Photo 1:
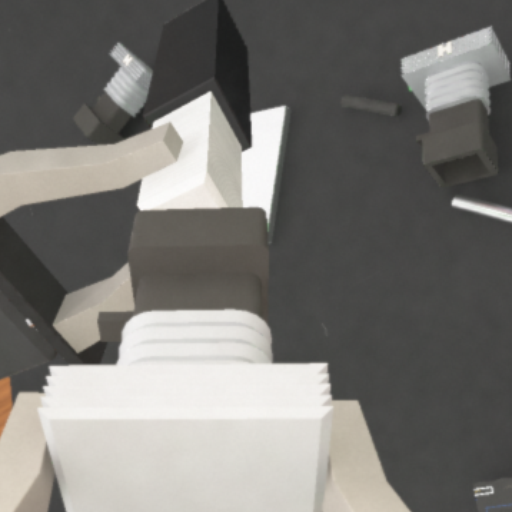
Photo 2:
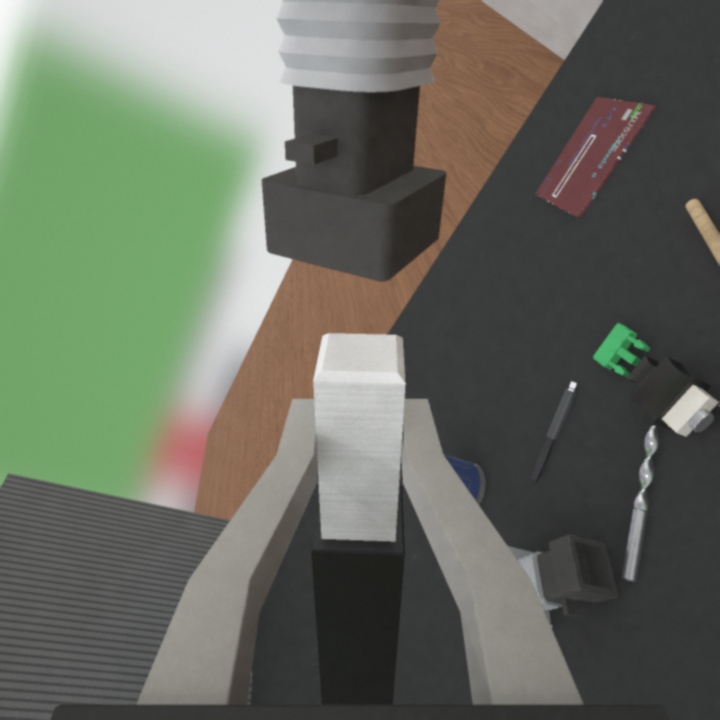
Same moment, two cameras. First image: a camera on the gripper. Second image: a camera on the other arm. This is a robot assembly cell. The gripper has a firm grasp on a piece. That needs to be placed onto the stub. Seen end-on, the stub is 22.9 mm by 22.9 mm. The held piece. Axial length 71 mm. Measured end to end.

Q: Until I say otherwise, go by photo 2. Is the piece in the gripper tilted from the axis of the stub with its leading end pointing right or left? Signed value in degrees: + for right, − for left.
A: -1
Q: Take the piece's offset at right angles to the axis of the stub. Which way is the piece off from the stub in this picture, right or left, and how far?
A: Left, 1.4 mm
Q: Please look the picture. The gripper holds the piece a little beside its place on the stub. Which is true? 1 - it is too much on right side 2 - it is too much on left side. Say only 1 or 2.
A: 2
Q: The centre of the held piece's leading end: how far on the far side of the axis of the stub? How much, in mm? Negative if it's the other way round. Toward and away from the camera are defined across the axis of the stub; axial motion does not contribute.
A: 6.0
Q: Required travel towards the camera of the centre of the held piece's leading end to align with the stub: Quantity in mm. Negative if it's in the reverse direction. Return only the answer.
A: 6.0
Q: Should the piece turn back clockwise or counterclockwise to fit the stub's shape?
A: counterclockwise
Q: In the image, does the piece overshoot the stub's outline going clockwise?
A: Yes.
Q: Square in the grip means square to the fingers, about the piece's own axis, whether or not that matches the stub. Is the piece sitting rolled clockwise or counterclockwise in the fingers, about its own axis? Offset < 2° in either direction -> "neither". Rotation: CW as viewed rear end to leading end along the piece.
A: counterclockwise
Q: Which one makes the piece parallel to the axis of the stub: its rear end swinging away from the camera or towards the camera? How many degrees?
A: away, 1°
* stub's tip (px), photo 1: (190,223)
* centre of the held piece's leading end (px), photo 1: (203,262)
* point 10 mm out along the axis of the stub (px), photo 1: (189,241)
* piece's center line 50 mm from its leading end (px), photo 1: (194,400)
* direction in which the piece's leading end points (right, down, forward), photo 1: [0.05, -0.67, 0.74]
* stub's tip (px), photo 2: (361,351)
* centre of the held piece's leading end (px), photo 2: (356,244)
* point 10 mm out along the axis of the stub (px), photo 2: (361,318)
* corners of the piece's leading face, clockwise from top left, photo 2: (262,252), (333,215), (441,237), (386,284)
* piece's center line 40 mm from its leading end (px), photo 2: (360,57)
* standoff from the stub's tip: 27.3 mm
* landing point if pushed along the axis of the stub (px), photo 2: (355,340)
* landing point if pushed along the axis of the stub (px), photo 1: (205,210)
